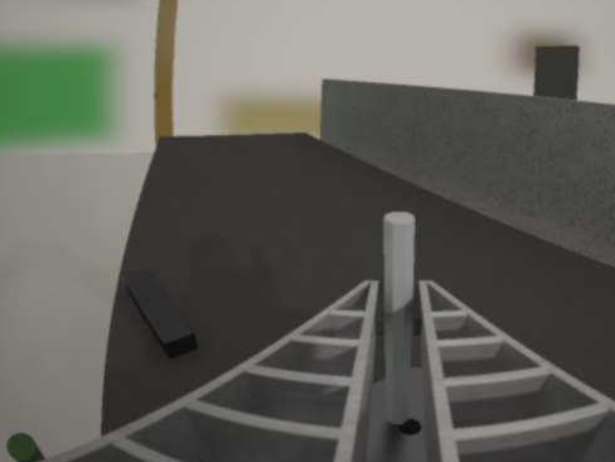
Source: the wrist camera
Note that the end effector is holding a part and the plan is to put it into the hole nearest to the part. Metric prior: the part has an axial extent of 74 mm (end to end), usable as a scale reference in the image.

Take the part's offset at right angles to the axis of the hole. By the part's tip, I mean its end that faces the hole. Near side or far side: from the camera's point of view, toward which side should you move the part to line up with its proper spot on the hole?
Near side
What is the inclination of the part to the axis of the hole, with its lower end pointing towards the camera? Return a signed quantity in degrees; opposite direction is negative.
0
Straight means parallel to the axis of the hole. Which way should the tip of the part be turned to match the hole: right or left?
Left
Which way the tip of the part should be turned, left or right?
It should be turned to the left.
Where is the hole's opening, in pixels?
[409, 426]
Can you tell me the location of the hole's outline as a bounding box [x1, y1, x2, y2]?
[398, 418, 421, 435]
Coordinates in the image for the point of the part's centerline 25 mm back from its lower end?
[397, 368]
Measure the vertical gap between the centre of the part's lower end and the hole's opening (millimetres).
3
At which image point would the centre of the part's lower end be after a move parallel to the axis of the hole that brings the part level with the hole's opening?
[396, 421]
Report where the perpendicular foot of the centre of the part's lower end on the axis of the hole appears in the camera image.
[410, 422]
